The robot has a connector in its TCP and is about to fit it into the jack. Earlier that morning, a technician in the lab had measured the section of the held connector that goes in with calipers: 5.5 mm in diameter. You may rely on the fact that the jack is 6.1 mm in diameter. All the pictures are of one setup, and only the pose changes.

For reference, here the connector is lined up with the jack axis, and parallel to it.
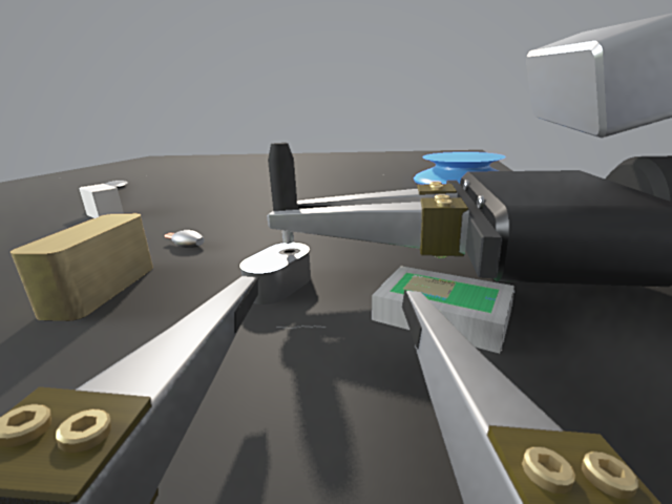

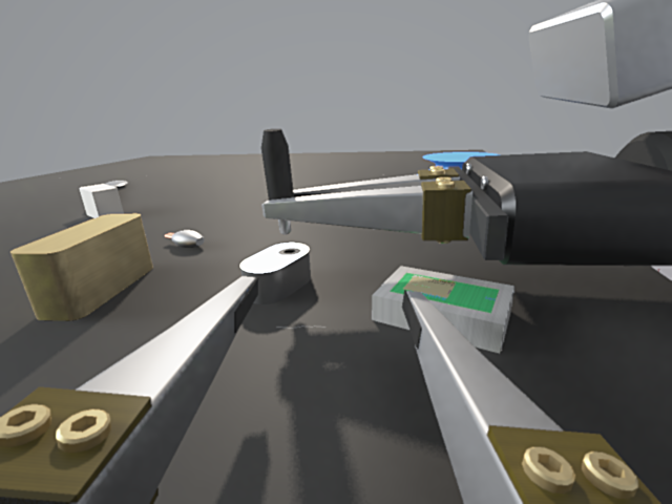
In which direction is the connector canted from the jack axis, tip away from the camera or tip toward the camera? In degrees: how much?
away, 5 degrees
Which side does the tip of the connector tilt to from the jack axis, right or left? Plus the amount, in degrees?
right, 2 degrees
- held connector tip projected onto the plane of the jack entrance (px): [287, 253]

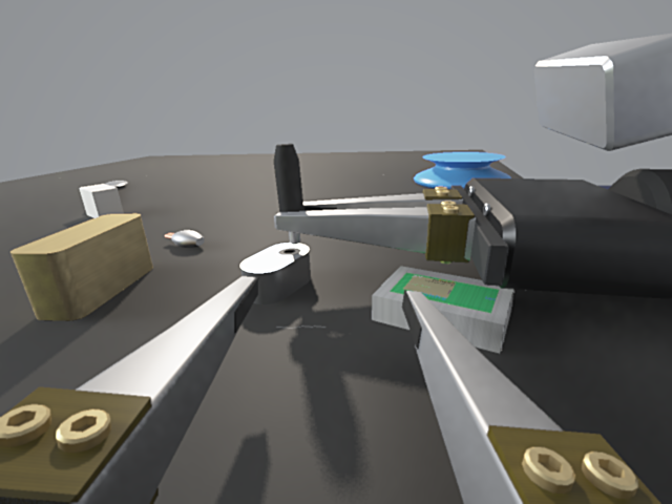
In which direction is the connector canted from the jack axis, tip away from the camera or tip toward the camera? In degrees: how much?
toward, 1 degree
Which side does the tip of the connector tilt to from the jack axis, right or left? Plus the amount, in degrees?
right, 1 degree
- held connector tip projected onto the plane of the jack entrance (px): [296, 250]

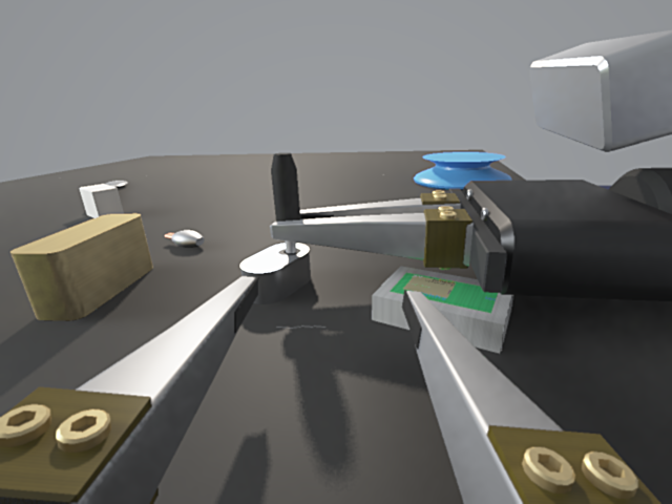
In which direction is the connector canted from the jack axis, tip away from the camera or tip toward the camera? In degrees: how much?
0 degrees
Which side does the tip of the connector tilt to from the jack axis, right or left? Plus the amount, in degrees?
0 degrees
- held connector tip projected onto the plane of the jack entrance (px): [291, 253]

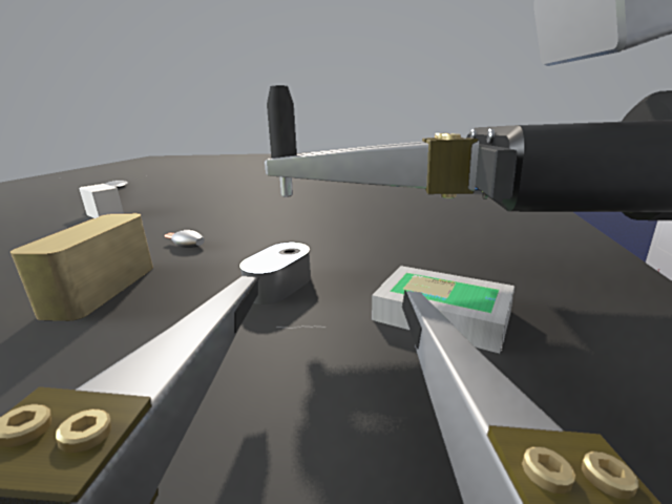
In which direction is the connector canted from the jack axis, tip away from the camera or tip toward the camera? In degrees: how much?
toward, 3 degrees
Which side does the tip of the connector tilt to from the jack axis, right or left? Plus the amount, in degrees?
left, 1 degree
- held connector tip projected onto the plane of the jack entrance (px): [292, 251]

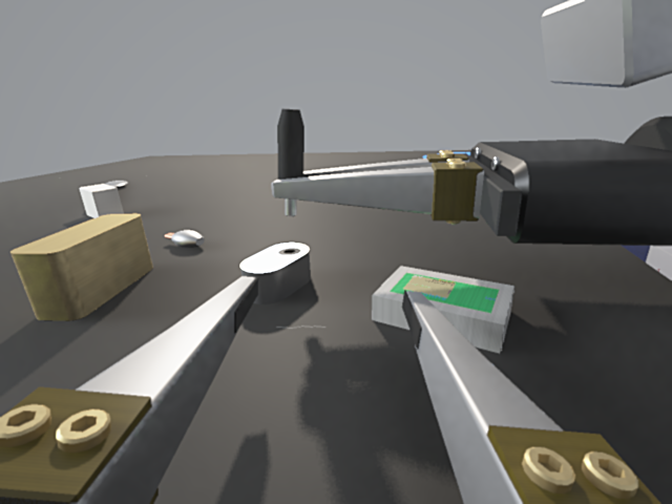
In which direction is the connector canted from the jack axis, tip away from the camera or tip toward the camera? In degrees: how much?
away, 2 degrees
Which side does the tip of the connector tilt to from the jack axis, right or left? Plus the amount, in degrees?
left, 5 degrees
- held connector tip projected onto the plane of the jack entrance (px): [294, 251]

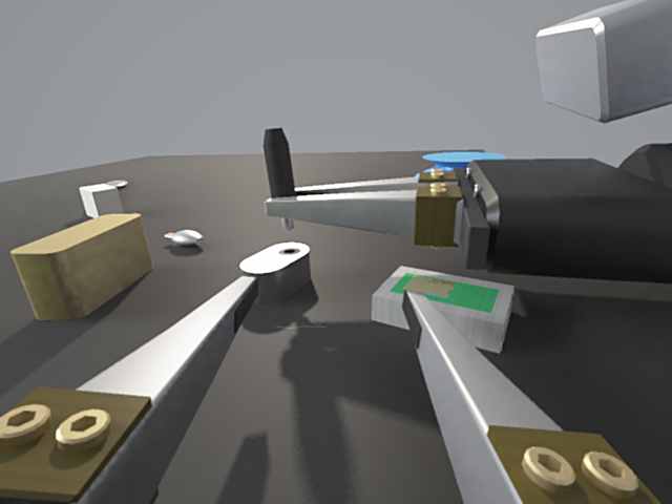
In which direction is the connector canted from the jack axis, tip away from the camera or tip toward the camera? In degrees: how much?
toward, 5 degrees
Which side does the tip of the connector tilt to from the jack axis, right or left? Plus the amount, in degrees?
right, 3 degrees
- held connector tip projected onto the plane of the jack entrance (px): [290, 250]

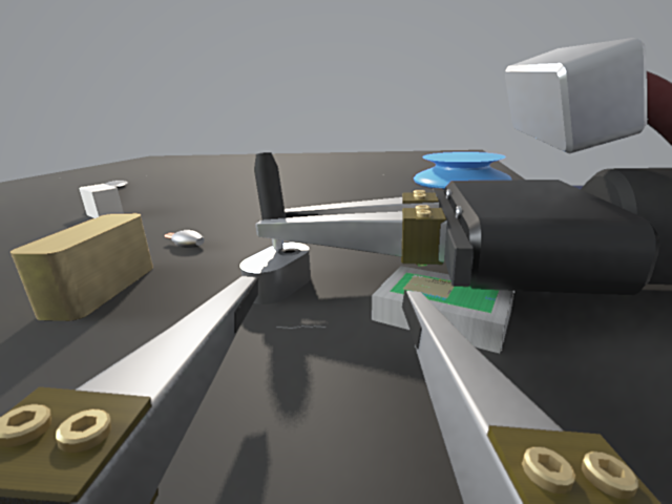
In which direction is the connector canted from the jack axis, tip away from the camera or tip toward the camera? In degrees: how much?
toward, 15 degrees
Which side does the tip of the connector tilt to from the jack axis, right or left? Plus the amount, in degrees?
right, 3 degrees
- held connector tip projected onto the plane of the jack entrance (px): [279, 251]
